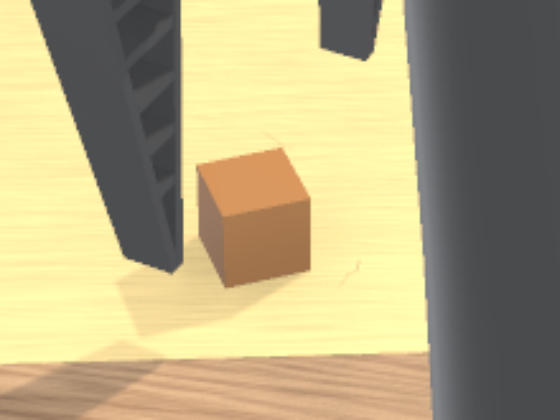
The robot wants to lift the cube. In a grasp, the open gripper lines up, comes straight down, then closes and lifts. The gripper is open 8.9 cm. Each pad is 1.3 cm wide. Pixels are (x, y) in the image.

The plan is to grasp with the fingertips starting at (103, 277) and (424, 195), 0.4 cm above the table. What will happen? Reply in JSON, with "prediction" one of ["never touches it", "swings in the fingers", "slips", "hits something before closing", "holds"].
{"prediction": "holds"}
